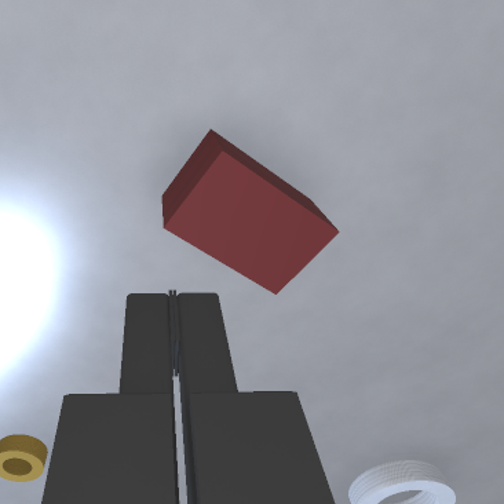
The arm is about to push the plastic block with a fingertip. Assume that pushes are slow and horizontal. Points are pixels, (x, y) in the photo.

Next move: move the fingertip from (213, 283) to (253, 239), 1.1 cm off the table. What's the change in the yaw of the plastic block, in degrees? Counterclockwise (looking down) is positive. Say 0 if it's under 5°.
25
